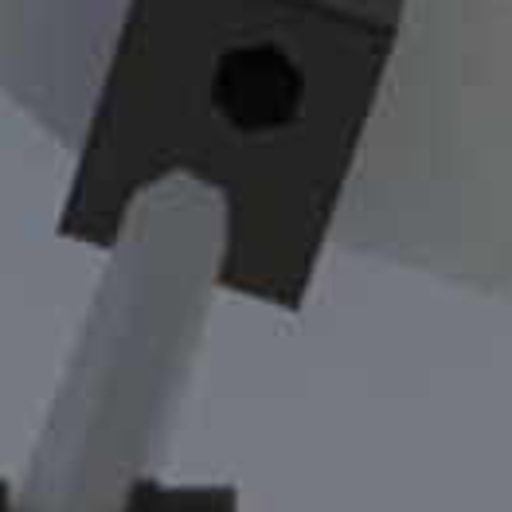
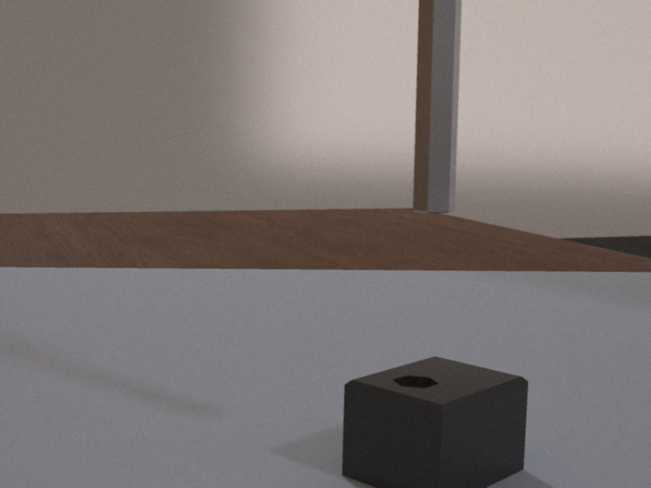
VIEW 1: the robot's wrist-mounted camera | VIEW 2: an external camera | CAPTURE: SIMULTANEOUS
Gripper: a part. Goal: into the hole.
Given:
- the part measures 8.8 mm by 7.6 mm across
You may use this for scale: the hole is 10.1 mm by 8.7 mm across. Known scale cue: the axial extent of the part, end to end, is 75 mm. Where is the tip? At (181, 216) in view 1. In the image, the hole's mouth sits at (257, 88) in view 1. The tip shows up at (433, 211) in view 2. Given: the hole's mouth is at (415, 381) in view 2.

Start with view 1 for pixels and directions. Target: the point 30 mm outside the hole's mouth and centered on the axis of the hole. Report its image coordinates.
(223, 197)
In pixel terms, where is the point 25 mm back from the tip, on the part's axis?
(141, 336)
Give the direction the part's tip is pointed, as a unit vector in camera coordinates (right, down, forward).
[-0.01, -0.28, 0.96]
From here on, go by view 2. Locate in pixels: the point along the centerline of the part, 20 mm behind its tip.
(436, 113)
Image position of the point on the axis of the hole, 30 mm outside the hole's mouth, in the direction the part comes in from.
(420, 241)
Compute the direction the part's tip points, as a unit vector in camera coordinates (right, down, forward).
[-0.02, 0.99, 0.13]
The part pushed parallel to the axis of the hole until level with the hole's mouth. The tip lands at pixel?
(427, 384)
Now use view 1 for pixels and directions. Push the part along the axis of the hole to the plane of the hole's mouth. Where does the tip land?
(228, 80)
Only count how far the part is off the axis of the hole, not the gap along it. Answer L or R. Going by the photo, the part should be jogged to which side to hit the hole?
R
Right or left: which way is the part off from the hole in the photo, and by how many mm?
Left, 2.9 mm
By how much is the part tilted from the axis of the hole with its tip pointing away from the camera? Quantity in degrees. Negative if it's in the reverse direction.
0.4
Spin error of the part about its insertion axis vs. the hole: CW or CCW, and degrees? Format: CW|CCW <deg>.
CCW 19.5
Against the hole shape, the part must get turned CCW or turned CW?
CW
